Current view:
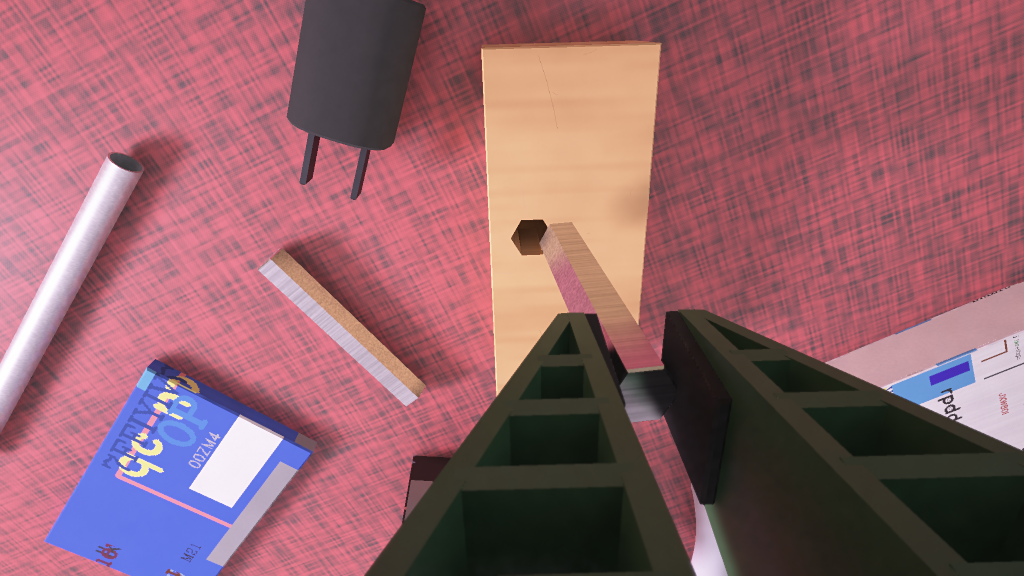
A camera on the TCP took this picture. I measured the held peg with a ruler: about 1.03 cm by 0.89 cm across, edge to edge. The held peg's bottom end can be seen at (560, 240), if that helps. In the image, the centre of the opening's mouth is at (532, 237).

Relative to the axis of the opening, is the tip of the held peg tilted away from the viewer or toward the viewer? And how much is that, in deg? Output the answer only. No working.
toward, 1°

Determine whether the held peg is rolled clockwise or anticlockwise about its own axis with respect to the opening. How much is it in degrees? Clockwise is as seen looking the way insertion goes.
anticlockwise, 2°

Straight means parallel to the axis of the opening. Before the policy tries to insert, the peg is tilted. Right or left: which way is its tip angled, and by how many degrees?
Left, 3 degrees

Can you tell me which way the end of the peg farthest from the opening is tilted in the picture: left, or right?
Right
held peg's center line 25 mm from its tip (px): (584, 285)
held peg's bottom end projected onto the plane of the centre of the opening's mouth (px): (556, 228)
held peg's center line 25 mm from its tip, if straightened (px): (576, 285)
